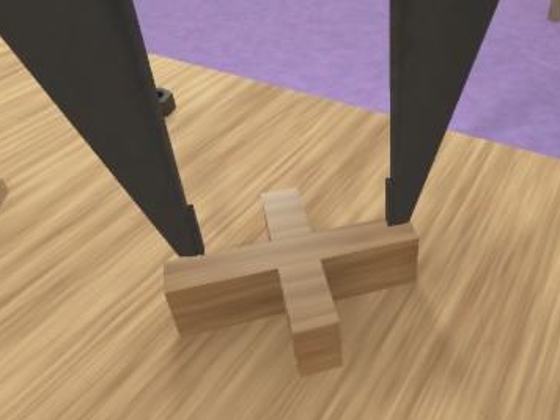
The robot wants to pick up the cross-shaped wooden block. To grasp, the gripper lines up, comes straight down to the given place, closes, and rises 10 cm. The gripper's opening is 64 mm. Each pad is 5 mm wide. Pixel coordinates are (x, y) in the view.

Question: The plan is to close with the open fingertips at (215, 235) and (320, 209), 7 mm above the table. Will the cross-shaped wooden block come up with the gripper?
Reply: No.
